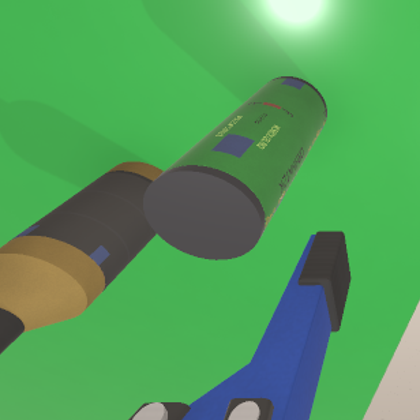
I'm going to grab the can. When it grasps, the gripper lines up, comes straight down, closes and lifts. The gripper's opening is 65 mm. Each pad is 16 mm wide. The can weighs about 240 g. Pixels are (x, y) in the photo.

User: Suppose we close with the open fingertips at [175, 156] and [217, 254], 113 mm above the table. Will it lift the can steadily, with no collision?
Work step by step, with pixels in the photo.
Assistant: Way in: a finger hits the can at [155, 179].
Answer: No.
